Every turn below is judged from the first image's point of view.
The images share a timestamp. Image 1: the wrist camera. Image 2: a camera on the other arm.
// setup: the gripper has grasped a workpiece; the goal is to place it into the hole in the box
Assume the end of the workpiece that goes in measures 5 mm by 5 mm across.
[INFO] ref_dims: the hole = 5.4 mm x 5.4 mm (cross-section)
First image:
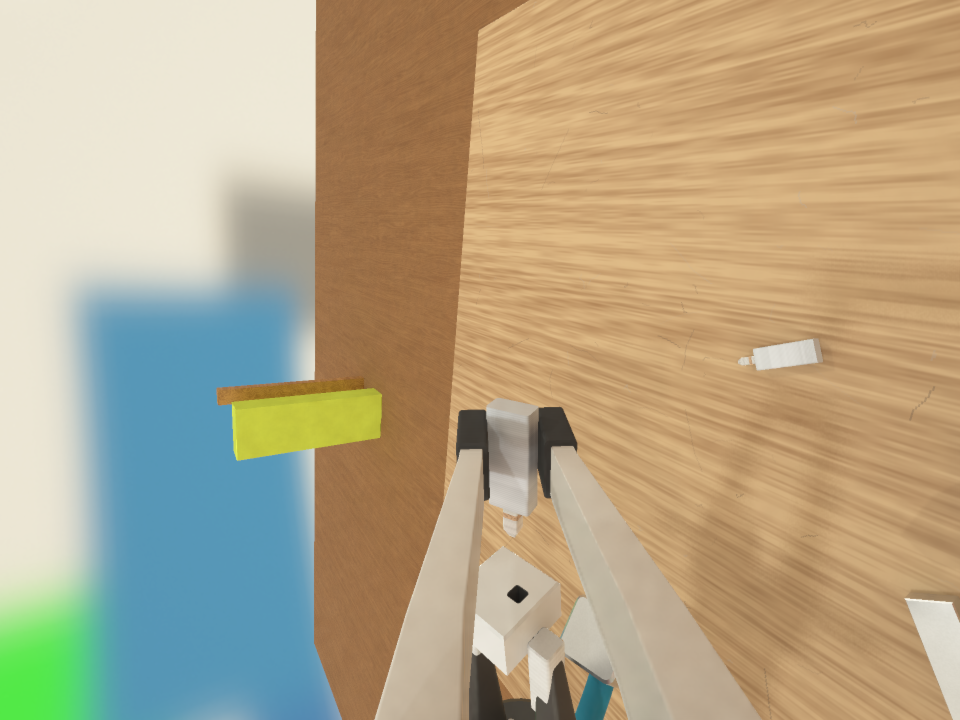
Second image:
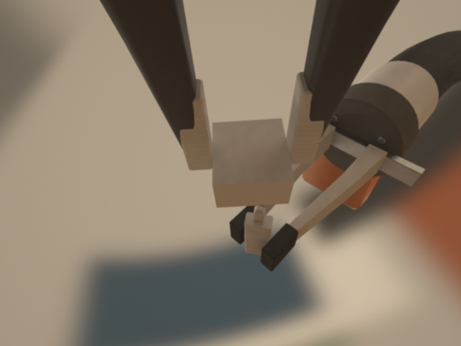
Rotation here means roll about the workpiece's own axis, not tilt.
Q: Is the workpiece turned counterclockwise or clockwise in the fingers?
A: clockwise
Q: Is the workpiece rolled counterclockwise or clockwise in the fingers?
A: clockwise
